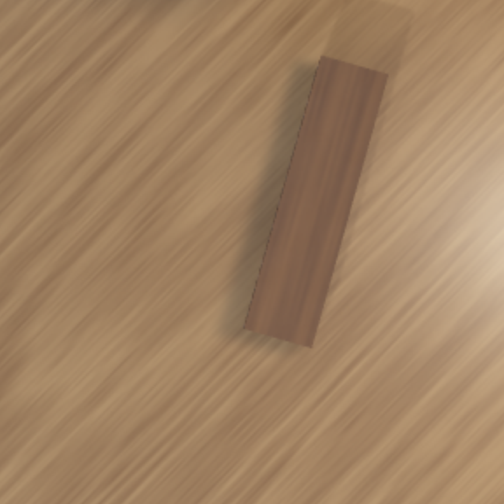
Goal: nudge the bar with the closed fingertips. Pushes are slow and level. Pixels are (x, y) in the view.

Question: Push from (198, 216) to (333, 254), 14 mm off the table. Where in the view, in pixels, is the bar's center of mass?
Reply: (314, 203)

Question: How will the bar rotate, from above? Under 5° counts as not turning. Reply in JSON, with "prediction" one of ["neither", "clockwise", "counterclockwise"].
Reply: {"prediction": "counterclockwise"}
